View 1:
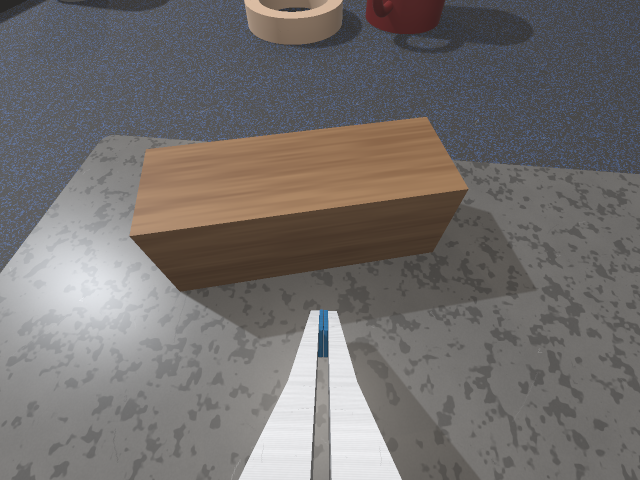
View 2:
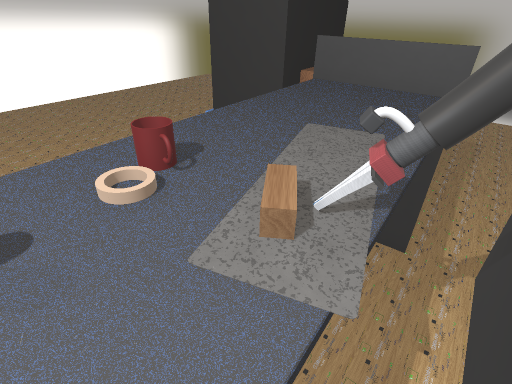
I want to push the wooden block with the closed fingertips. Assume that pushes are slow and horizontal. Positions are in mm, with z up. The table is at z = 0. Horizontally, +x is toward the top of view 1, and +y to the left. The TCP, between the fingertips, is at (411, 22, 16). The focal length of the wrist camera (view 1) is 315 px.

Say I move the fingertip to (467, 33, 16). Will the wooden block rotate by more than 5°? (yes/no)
no
